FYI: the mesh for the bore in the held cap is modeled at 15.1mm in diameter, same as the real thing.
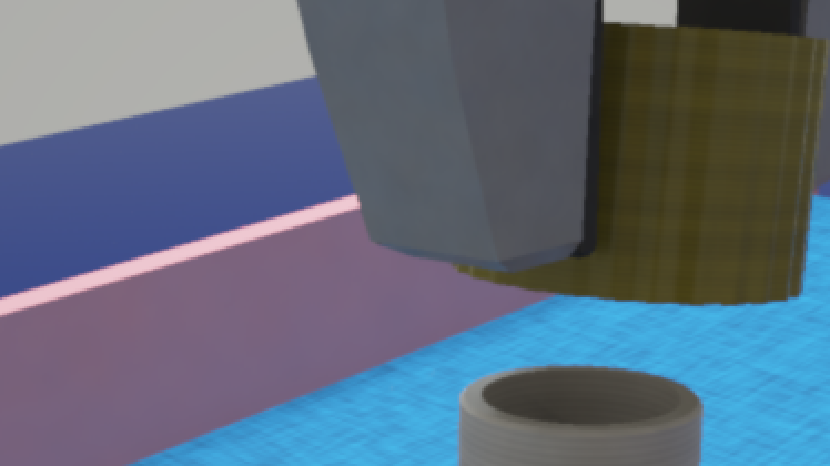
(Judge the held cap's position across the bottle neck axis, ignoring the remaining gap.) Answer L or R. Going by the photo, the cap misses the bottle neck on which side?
R
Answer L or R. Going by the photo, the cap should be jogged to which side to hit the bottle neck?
L
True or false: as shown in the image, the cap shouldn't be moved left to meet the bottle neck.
False
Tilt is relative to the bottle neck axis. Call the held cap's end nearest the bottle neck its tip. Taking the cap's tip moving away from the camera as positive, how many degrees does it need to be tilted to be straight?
4°
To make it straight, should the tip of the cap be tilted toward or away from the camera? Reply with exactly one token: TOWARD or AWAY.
AWAY
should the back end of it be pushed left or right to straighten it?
left
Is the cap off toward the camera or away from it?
away
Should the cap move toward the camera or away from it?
toward
